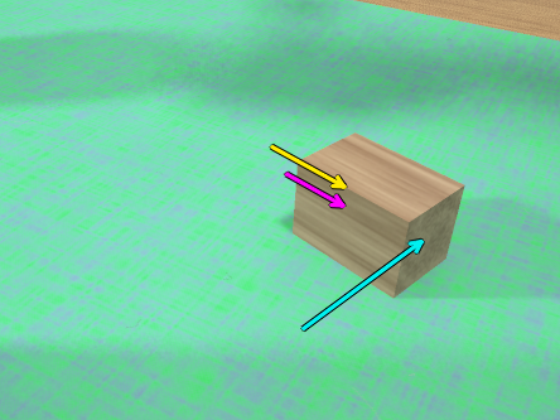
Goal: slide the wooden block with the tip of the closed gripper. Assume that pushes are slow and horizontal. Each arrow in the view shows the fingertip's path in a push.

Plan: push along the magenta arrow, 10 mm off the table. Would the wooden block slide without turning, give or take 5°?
Yes.

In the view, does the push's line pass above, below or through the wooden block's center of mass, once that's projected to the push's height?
Through it

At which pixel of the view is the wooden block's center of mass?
[373, 210]

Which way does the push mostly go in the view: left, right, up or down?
right
